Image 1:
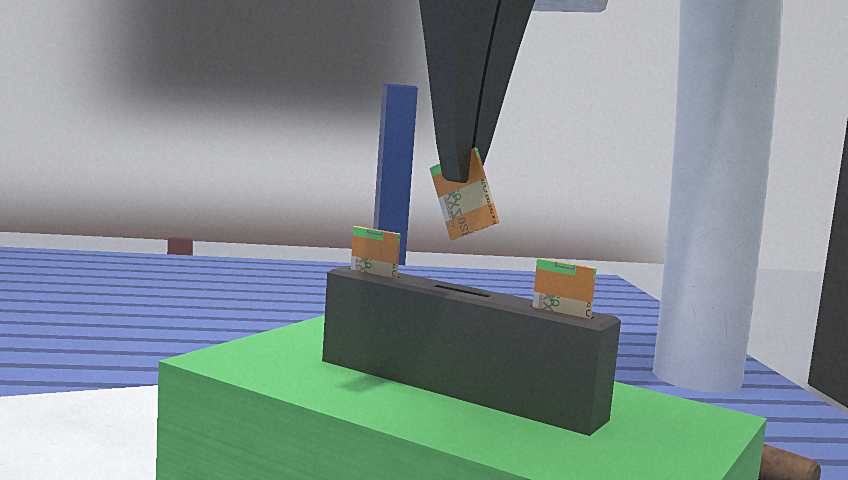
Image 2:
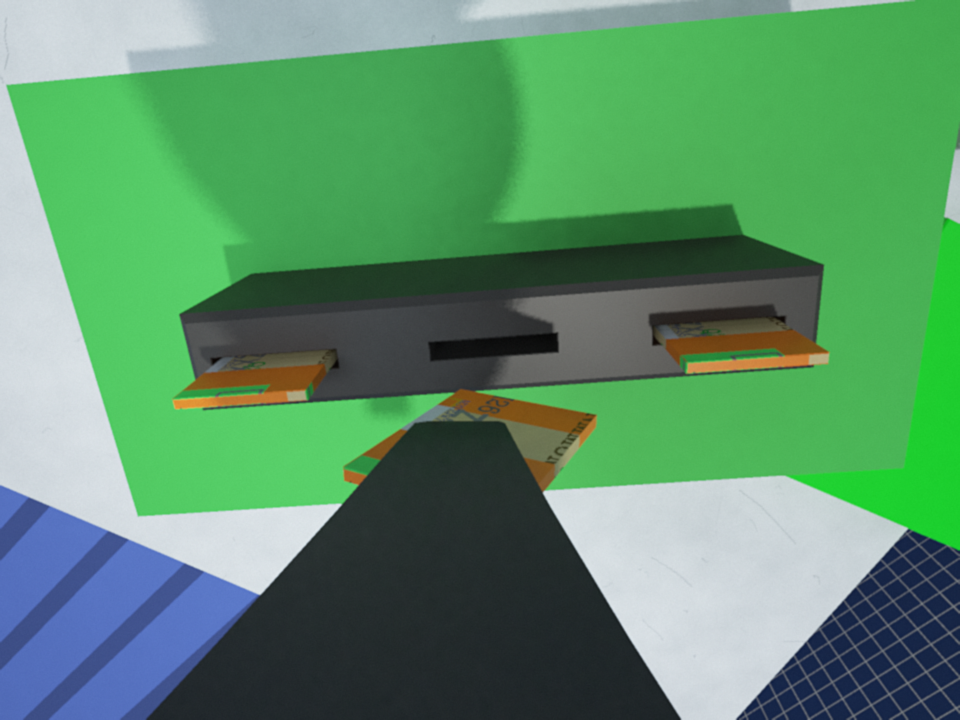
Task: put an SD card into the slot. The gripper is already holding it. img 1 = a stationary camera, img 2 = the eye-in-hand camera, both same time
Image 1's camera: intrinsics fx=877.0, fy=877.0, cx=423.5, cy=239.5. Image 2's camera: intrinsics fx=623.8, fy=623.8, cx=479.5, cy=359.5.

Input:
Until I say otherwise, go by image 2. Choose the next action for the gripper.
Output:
Tilt the SD card's tail end 26 degrees right and 4 degrees away from the camera, pivoting on its leading end. Roll it 5 degrees counterclockwise, as seen from its tail end. Shift the SD card 4.9 mm left and 2.2 mm towards the camera. Then slide it straight in.
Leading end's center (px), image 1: (474, 231)
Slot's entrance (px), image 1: (461, 290)
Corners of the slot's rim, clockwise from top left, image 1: (432, 286), (437, 284), (491, 295), (486, 297)
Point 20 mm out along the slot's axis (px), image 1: (465, 243)
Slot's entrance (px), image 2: (493, 347)
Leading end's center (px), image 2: (525, 406)
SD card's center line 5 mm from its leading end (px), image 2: (513, 417)
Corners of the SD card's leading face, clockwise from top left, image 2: (461, 388), (597, 414), (596, 426), (461, 400)
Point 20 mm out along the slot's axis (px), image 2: (494, 383)
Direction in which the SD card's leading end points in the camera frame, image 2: [0.45, -0.28, 0.85]
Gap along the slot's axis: 25.8 mm
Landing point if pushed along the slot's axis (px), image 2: (518, 355)
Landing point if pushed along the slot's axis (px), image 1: (469, 293)
